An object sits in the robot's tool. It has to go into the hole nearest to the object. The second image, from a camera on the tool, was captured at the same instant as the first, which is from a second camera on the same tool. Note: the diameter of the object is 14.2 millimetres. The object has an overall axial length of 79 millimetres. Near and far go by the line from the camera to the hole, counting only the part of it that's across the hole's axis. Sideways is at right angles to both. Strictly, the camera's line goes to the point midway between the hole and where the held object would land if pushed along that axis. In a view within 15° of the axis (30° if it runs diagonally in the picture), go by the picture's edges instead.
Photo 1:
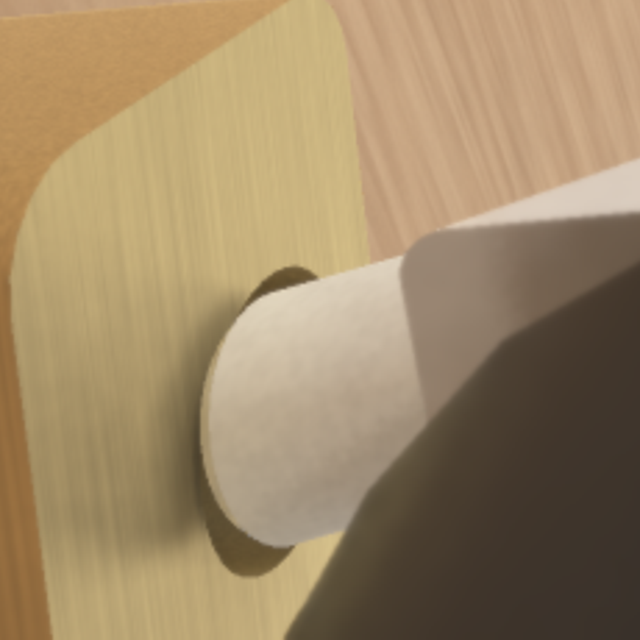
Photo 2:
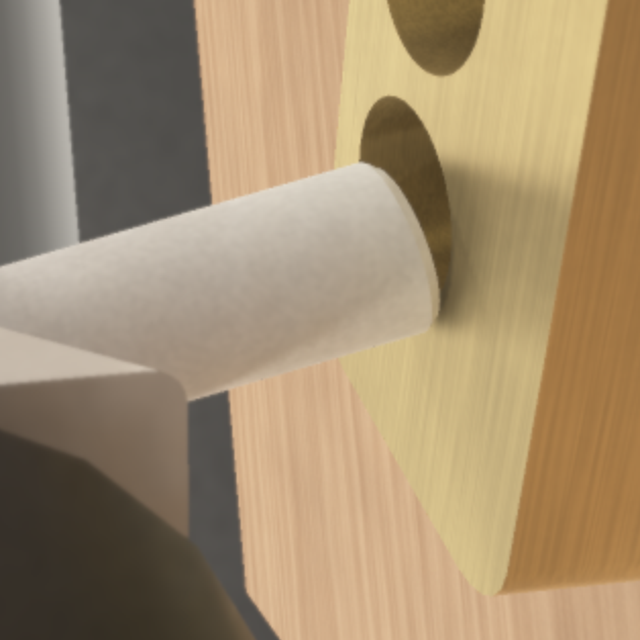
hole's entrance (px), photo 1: (277,416)
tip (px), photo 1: (270,419)
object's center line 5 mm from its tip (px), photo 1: (350,396)
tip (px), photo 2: (400,242)
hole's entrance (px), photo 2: (401,199)
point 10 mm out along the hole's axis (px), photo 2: (285,208)
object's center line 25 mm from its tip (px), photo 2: (109,327)
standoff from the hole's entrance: 1.5 mm
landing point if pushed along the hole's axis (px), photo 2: (418,241)
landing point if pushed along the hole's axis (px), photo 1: (244,422)

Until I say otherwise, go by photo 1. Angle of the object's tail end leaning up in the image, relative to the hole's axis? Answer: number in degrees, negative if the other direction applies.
10

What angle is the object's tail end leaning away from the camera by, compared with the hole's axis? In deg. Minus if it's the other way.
-8

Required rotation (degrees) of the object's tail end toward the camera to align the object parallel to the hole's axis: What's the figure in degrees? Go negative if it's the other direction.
-8

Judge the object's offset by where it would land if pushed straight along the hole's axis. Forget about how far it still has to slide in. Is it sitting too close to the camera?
Yes
